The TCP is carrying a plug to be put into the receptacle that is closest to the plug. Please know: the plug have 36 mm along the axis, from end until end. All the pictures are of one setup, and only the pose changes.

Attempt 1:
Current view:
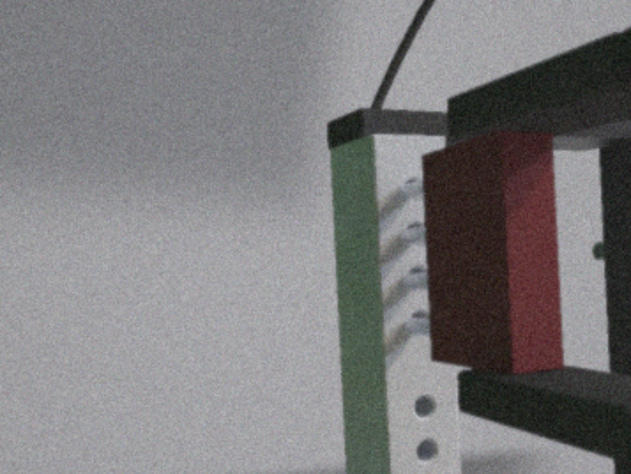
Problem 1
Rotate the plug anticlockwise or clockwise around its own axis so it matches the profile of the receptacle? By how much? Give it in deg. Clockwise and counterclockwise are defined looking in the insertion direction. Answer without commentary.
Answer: 1 deg anticlockwise

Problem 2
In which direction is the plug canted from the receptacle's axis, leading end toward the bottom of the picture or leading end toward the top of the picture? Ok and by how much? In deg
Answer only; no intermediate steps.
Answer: 1 deg down

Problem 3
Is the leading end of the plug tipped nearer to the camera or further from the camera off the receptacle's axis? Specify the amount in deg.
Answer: 1 deg further

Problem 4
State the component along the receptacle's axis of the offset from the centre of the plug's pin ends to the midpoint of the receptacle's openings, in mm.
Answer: 0.6

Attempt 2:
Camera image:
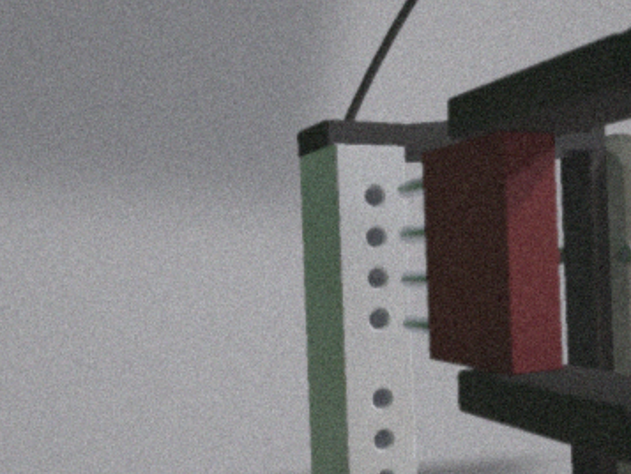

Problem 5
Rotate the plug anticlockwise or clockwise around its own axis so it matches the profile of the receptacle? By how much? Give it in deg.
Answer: 0 deg

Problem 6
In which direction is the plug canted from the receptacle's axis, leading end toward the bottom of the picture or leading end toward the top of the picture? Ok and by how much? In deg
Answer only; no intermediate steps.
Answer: 0 deg

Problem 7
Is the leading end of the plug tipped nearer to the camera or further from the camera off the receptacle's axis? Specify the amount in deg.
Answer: 0 deg

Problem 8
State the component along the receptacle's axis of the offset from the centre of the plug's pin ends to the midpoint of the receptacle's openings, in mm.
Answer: 12.8

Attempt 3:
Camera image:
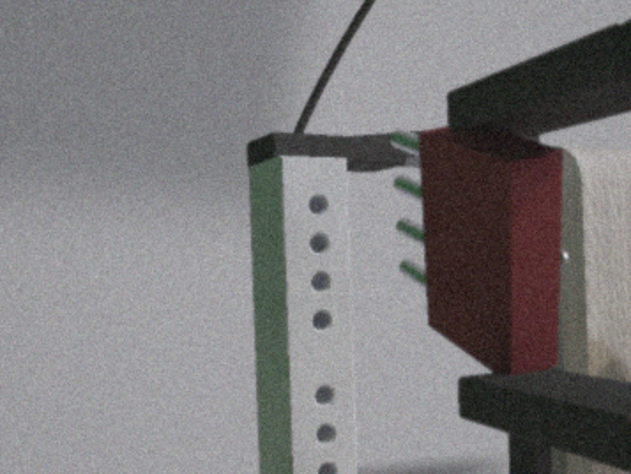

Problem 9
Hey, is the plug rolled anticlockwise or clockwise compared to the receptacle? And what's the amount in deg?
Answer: 13 deg anticlockwise

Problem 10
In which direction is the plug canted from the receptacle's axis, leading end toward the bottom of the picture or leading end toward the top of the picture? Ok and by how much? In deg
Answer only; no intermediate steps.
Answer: 20 deg up

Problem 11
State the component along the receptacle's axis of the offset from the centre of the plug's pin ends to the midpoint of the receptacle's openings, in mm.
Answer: 28.1

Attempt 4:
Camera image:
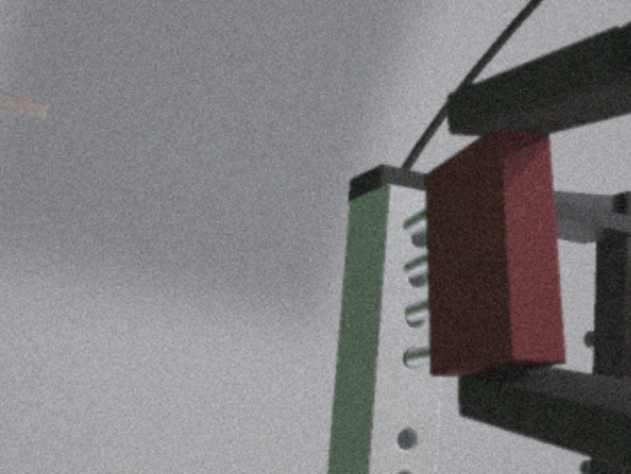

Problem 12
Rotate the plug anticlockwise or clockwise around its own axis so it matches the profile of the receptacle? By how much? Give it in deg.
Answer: 2 deg clockwise

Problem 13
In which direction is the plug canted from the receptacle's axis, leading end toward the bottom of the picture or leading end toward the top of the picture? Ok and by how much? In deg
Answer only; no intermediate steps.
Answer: 7 deg down

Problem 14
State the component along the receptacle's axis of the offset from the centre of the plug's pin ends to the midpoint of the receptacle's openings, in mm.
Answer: 12.8

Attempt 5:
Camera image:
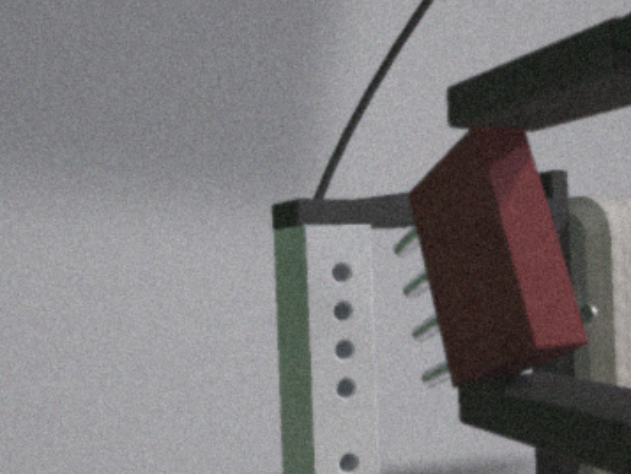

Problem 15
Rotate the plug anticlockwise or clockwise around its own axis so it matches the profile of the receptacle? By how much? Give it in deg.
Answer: 0 deg

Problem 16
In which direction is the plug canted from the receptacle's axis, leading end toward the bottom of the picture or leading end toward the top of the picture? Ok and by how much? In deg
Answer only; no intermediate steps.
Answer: 21 deg down

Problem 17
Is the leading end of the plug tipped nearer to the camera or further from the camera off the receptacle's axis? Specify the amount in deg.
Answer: 4 deg further

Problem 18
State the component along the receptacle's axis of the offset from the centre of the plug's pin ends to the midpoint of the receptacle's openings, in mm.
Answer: 26.2

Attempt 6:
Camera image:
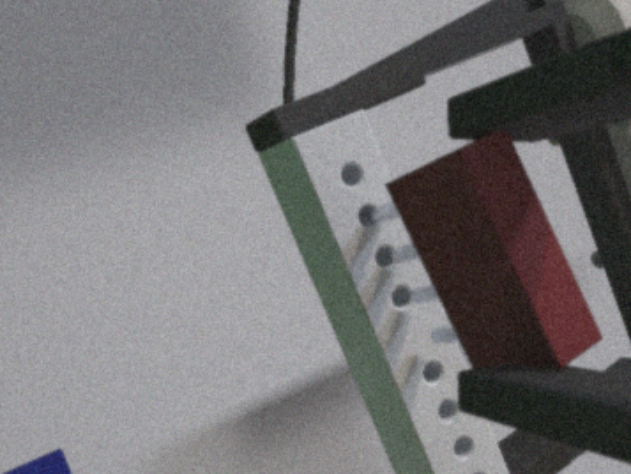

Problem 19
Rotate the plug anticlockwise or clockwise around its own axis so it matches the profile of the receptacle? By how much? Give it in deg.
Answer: 1 deg clockwise

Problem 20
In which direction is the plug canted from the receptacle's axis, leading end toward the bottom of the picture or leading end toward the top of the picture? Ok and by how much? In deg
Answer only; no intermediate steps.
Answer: 6 deg down

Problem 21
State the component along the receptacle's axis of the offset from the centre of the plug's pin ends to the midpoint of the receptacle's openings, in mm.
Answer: 2.8

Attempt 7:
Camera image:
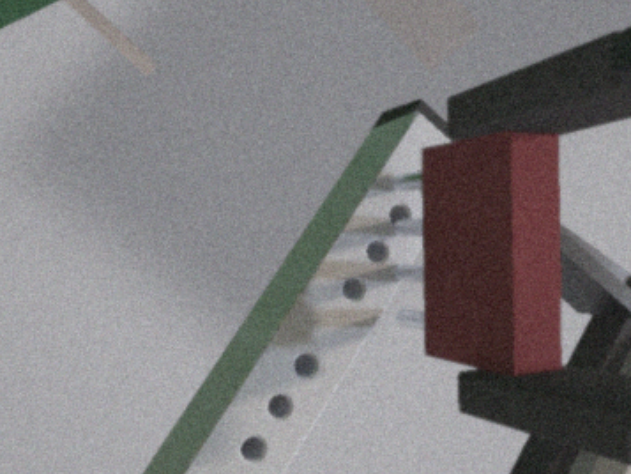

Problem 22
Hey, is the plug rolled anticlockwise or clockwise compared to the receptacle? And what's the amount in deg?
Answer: 37 deg anticlockwise

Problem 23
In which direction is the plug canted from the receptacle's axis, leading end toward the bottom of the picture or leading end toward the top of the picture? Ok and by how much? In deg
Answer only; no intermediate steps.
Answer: 2 deg up

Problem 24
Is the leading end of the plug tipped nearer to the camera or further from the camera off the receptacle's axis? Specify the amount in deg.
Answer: 3 deg nearer

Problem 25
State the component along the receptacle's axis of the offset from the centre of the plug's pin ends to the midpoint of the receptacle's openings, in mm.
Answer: 0.7
